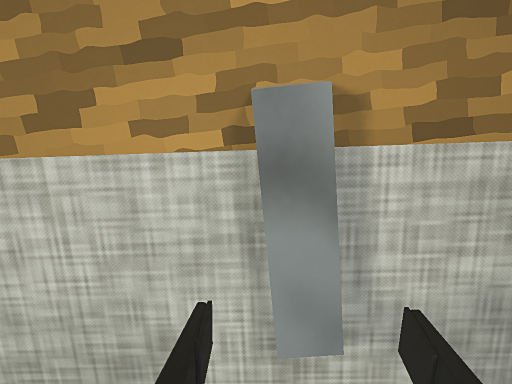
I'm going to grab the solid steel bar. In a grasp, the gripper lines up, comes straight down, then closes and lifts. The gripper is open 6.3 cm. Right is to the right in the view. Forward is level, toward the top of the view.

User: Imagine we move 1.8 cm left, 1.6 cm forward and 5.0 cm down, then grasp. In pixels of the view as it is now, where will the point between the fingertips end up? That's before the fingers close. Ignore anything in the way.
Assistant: [257, 226]

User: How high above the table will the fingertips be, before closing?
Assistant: 1.2 cm

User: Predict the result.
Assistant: A finger hits the solid steel bar on the way in.

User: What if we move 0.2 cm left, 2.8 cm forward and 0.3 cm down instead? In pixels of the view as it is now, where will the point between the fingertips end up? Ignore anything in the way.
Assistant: [303, 244]

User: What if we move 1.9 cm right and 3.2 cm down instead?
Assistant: [345, 280]

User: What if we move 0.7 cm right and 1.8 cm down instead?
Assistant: [321, 296]

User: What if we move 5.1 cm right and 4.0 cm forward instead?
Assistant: [479, 216]
